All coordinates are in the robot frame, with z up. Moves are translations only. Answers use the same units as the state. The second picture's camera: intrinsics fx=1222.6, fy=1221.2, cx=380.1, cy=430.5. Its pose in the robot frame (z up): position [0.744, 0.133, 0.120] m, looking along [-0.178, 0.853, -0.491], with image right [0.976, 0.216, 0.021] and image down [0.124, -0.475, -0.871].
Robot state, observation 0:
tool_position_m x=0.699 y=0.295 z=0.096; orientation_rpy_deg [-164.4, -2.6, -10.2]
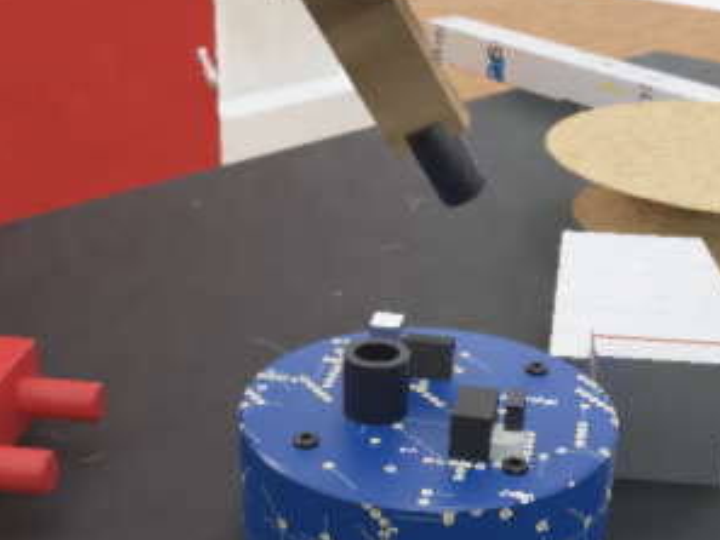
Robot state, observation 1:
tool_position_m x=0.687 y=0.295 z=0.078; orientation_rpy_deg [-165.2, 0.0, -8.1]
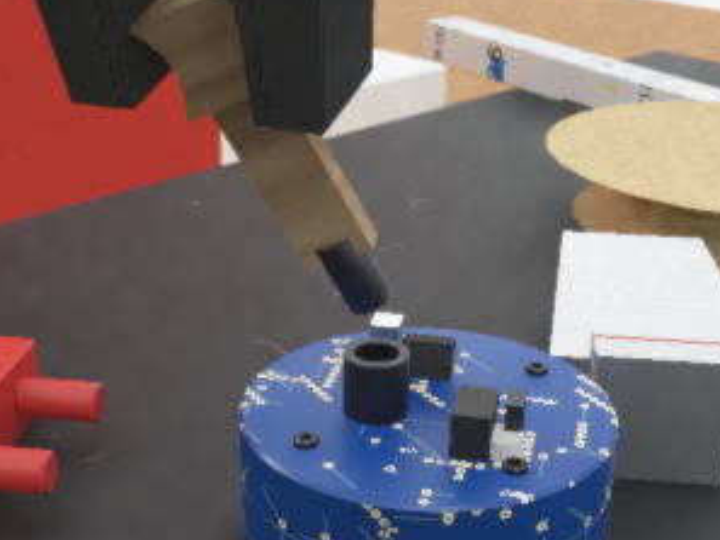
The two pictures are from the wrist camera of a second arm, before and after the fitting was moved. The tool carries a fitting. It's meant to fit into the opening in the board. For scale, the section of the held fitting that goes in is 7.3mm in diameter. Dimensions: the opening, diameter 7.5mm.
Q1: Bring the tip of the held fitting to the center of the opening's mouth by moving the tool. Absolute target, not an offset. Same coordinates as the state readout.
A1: x=0.687 y=0.298 z=0.067
